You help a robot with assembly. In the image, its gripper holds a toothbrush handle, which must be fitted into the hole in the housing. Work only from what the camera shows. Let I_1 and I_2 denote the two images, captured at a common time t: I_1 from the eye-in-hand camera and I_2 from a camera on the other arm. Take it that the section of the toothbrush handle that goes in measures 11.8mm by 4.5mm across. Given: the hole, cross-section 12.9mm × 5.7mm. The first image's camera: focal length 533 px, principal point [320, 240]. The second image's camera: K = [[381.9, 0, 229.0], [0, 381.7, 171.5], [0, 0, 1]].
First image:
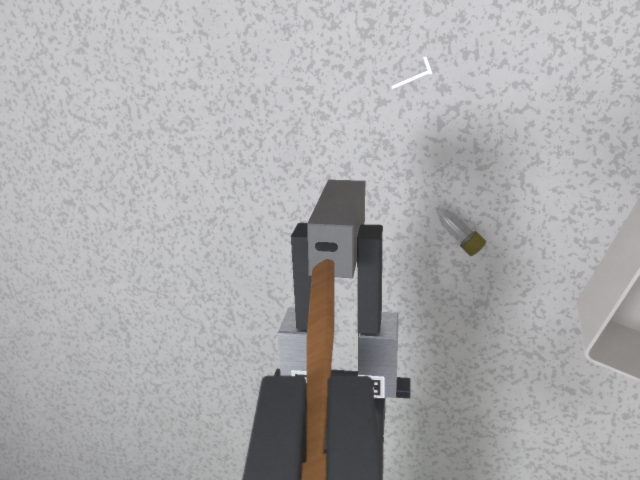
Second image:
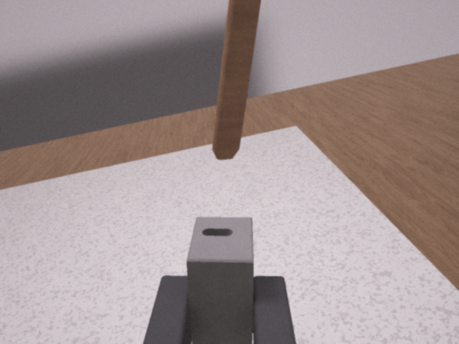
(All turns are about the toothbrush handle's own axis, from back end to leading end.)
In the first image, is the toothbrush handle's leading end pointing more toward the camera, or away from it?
Away
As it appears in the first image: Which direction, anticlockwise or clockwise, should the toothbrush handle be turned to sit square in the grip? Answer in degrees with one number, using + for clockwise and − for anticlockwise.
+31
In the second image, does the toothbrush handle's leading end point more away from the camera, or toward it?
Away
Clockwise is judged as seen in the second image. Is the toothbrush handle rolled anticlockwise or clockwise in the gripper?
Anticlockwise
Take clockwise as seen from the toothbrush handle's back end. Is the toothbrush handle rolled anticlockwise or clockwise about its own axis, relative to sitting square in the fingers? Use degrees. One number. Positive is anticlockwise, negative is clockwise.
+31
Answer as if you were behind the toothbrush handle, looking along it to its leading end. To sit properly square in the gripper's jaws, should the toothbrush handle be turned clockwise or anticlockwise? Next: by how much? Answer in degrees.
Clockwise, 31°
